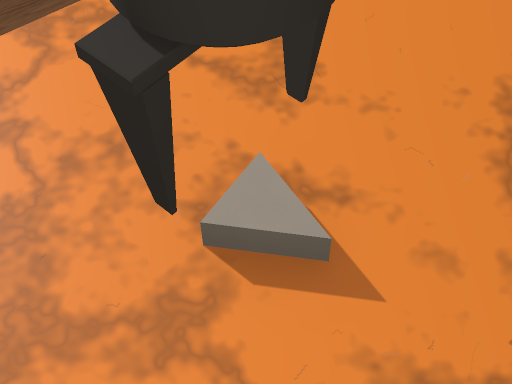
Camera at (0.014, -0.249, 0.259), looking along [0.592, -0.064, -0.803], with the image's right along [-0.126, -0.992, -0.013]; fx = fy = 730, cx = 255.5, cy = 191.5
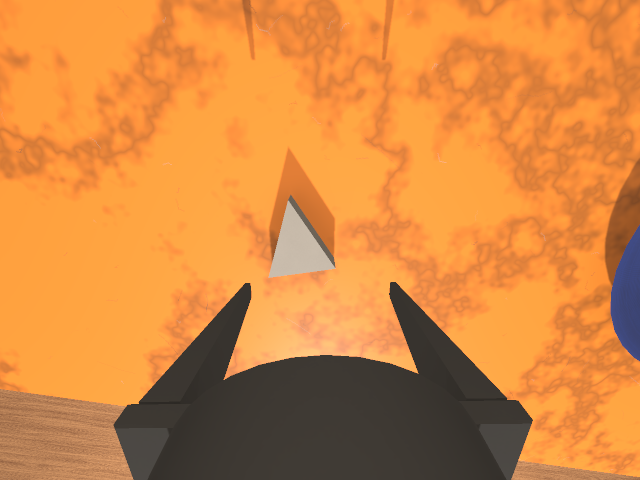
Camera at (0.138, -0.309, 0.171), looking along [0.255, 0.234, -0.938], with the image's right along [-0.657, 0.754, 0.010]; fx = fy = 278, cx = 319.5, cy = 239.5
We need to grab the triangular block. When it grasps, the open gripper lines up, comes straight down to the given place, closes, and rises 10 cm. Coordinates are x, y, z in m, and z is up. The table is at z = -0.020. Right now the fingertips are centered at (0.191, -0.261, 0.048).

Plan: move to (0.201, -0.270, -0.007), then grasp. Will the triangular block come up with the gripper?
Yes

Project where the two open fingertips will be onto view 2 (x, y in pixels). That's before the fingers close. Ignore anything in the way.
(249, 249) and (350, 249)

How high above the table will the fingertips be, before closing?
0.013 m
